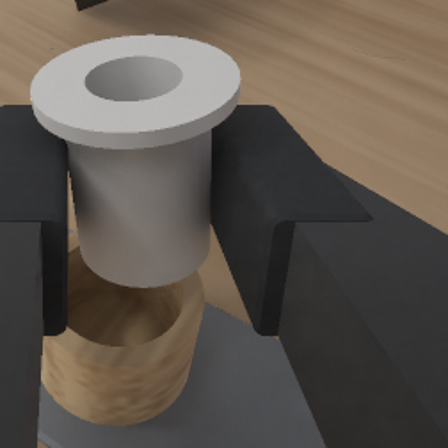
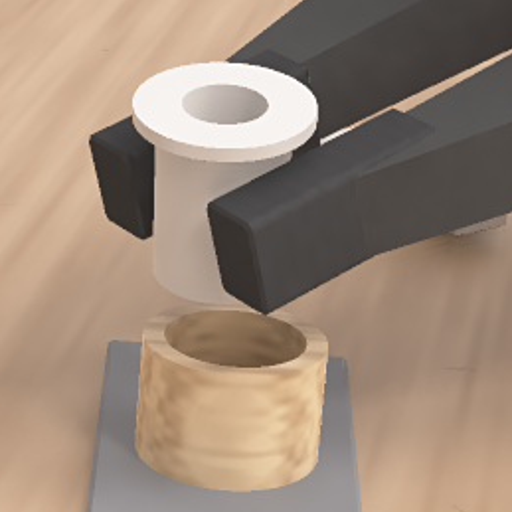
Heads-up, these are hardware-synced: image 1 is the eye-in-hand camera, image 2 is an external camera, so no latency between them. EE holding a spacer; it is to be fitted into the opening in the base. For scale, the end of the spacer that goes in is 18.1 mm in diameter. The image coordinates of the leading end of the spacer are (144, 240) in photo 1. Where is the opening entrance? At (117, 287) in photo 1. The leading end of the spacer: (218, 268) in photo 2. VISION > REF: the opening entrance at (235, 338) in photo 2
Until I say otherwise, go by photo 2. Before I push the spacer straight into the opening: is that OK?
Not yet. Swing the spacer's top 2° right and 10° away from the camera, pivoting on its lower end. Move the spacer 3 mm right and 2 mm toward the camera. Then guide it straight in.
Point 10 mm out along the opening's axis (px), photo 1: (120, 242)
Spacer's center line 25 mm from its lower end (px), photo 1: (133, 79)
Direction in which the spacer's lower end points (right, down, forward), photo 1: [0.12, 0.83, 0.55]
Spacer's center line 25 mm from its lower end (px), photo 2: (224, 106)
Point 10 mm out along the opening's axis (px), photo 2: (241, 269)
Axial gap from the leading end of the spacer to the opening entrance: 9 mm
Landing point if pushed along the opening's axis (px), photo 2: (213, 330)
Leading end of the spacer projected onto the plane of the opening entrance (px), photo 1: (139, 281)
